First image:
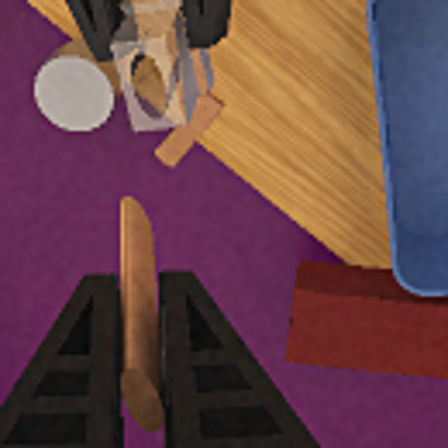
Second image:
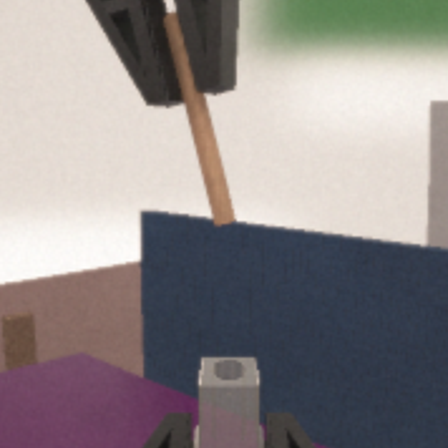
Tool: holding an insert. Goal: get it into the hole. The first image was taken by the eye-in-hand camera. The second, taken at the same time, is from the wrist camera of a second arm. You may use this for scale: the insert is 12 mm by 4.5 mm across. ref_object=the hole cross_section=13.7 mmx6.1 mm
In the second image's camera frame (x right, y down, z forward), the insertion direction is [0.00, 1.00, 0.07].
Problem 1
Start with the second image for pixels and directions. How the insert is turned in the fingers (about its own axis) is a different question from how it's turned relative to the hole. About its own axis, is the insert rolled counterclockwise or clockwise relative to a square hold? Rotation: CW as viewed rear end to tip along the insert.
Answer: counterclockwise

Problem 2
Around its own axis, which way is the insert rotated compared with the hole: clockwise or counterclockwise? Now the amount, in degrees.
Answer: counterclockwise, 3.3 deg

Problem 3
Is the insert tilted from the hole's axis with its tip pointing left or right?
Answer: right

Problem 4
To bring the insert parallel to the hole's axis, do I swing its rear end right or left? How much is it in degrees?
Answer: right, 13.9 deg

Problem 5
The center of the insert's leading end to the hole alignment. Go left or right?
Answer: right

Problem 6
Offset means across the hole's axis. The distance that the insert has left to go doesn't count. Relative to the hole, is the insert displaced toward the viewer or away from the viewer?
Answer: Away from the viewer

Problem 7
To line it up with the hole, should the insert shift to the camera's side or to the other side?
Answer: the camera's side
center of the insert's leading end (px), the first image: [136, 226]
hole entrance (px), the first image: [148, 86]
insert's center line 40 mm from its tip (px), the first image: [142, 388]
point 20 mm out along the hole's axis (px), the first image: [124, 141]
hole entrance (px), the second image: [229, 369]
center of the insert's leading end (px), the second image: [225, 221]
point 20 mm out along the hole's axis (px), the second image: [229, 265]
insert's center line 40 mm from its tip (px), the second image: [177, 29]
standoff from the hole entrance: 27.0 mm
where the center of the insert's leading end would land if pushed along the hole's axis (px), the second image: [225, 352]
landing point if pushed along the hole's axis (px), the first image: [167, 144]

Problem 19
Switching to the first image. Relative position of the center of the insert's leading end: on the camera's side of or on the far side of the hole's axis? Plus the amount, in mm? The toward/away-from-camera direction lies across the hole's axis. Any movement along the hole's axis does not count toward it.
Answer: far side, 10.0 mm

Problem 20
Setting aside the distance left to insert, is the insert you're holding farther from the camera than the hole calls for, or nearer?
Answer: Farther
